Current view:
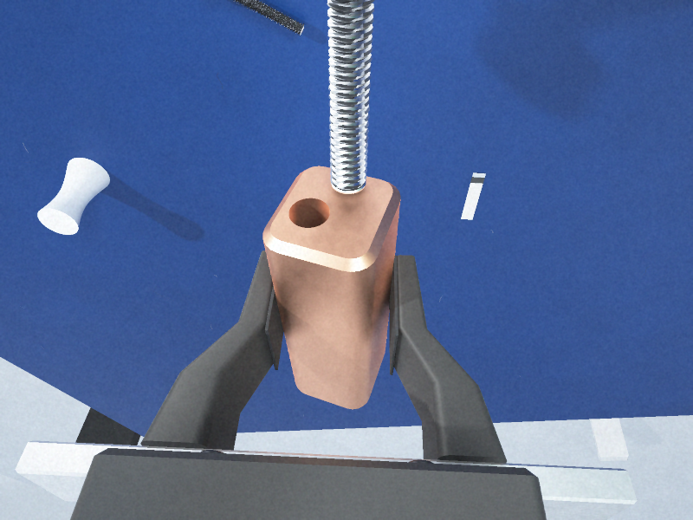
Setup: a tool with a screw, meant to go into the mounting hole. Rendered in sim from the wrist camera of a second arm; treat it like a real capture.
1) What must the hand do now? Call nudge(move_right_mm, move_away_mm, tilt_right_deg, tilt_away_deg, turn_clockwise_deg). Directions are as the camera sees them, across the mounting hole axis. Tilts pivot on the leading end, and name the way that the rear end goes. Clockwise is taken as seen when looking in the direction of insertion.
nudge(-8.8, -7.9, -1, -3, 0)
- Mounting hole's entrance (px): x=309, y=212
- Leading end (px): x=348, y=183
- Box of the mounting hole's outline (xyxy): [288, 198, 329, 227]
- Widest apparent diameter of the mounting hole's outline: 41 px
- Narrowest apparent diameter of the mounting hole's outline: 29 px
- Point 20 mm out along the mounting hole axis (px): x=301, y=134
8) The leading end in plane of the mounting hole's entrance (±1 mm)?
Yes
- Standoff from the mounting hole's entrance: 0.4 mm
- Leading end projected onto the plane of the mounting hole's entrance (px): x=348, y=185
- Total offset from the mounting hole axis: 11.8 mm
